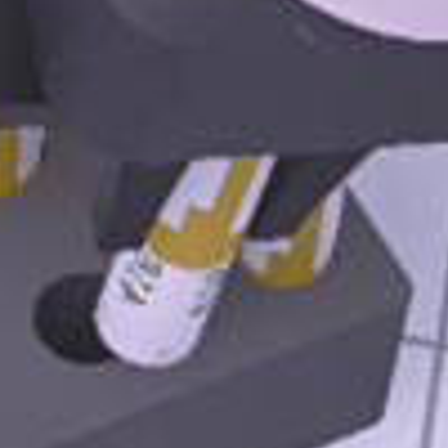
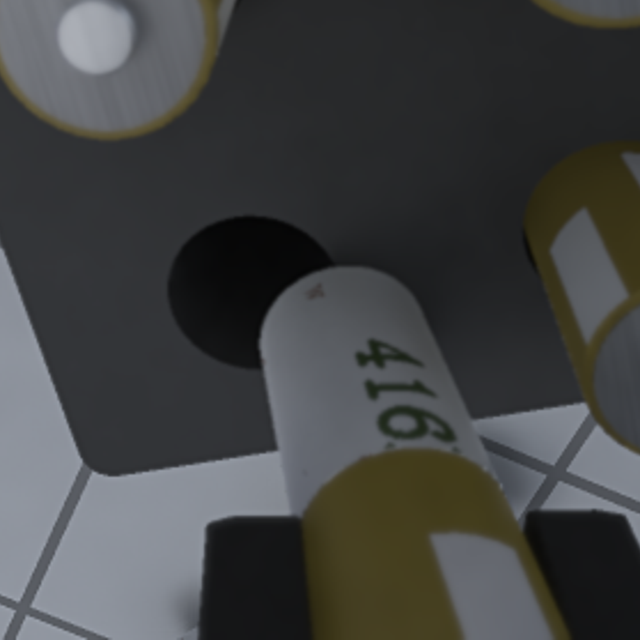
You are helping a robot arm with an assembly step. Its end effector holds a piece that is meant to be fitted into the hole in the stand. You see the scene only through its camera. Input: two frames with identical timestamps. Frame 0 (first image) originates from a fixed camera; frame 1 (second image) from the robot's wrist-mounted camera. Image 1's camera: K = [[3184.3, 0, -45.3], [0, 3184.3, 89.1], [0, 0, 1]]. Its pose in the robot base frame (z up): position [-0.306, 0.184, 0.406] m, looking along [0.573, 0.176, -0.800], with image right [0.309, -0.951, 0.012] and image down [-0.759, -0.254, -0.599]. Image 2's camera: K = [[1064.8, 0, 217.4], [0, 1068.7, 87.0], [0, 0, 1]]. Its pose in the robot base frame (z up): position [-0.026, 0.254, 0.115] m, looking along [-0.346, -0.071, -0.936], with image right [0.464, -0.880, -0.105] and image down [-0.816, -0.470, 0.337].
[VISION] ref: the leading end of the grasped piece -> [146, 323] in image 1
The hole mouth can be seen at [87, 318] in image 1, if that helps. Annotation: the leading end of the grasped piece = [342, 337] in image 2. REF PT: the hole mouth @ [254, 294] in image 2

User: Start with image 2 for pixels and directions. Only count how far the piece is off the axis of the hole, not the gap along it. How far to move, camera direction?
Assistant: 3 mm toward the camera.

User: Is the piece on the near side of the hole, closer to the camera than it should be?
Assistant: No

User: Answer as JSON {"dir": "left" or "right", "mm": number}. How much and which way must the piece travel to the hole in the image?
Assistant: {"dir": "left", "mm": 8}

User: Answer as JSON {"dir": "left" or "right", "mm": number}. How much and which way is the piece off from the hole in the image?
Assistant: {"dir": "right", "mm": 8}

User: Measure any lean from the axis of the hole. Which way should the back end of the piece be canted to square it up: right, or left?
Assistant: It should be canted left.

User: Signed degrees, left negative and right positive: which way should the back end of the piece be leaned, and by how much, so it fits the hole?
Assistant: -10°
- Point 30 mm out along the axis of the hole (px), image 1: [97, 194]
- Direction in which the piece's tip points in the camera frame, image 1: [-0.18, 0.61, 0.77]
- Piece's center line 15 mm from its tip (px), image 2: [378, 452]
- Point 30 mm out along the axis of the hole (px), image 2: [218, 551]
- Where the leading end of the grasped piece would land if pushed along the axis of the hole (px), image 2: [342, 329]
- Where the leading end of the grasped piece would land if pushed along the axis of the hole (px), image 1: [146, 328]
